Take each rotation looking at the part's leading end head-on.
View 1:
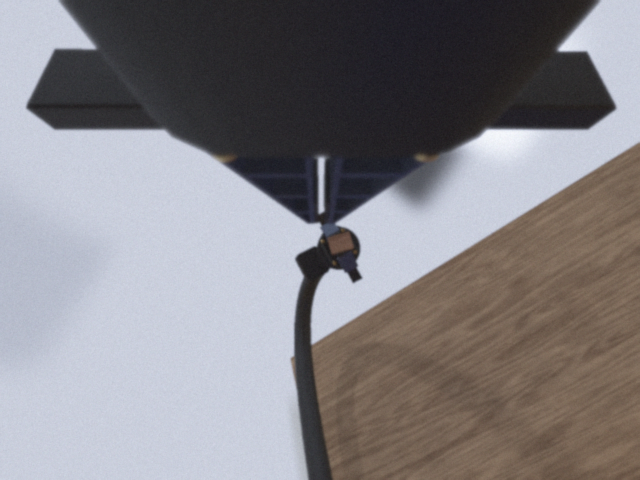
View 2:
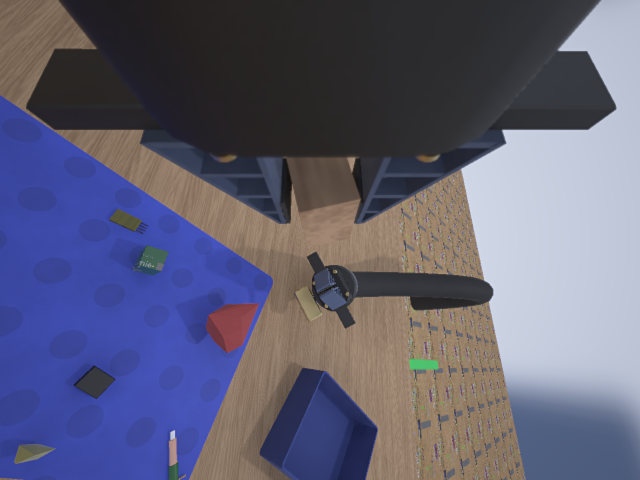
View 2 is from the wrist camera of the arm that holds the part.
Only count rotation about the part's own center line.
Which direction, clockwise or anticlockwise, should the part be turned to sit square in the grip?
anticlockwise
